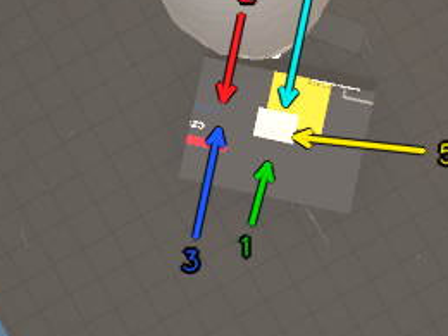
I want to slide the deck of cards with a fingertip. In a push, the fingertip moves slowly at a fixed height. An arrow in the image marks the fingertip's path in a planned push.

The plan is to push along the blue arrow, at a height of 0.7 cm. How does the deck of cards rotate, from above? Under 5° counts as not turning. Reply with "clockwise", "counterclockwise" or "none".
clockwise
